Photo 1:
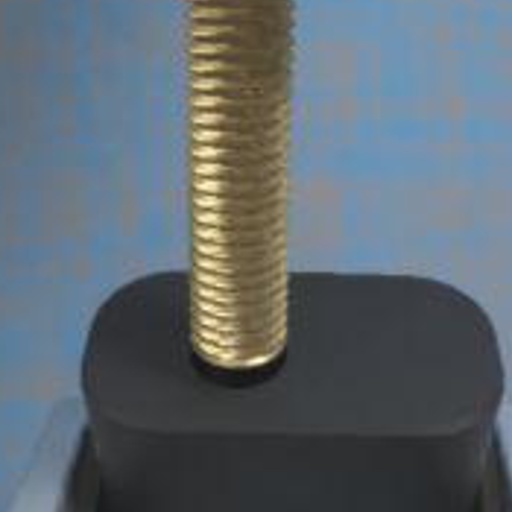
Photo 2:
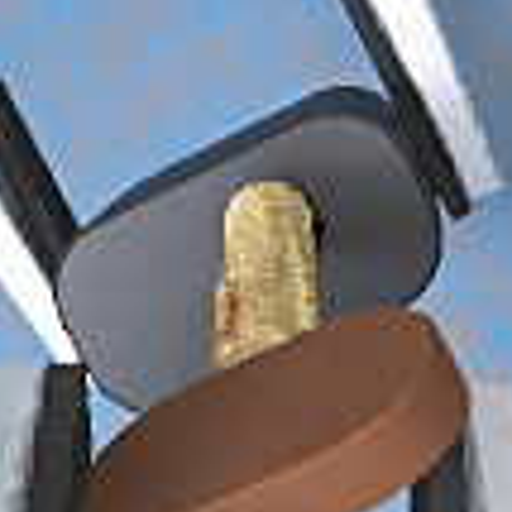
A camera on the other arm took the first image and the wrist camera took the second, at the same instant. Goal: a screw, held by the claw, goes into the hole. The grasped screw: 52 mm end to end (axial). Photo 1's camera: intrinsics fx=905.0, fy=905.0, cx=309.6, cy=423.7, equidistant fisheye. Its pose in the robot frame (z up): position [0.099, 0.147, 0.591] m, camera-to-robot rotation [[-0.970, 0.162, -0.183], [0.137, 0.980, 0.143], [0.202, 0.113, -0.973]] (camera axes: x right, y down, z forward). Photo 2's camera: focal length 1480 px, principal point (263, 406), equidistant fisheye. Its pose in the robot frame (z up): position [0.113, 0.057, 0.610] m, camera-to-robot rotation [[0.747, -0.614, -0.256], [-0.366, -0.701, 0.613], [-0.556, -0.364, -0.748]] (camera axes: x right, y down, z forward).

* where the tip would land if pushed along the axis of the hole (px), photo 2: (270, 215)
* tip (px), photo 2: (268, 220)
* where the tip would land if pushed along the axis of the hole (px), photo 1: (239, 365)
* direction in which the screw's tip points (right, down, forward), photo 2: [0.01, -0.46, 0.89]
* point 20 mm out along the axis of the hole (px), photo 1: (232, 154)
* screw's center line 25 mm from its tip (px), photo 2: (266, 332)
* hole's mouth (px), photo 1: (238, 353)
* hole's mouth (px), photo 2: (279, 228)
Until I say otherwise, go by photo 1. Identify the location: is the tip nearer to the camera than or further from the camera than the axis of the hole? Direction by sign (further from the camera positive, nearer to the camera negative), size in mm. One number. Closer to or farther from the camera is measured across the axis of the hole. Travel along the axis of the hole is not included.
-1.4
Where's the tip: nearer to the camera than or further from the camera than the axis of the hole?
nearer
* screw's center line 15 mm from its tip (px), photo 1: (238, 175)
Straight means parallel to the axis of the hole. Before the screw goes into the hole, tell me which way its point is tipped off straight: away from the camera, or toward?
Toward
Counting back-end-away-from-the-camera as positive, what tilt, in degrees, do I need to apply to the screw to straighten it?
-11 degrees
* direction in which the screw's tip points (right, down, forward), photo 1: [-0.04, 0.80, 0.60]
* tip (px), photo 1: (238, 343)
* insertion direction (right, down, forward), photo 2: [0.09, -0.29, 0.95]
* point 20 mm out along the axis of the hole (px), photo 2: (259, 272)
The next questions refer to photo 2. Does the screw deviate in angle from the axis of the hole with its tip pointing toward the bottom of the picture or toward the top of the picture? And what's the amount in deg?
10° up
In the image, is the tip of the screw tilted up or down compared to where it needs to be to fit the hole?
up
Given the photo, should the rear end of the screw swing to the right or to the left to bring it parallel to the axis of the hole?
left
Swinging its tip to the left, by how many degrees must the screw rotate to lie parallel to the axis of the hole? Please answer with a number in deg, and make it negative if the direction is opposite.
-4
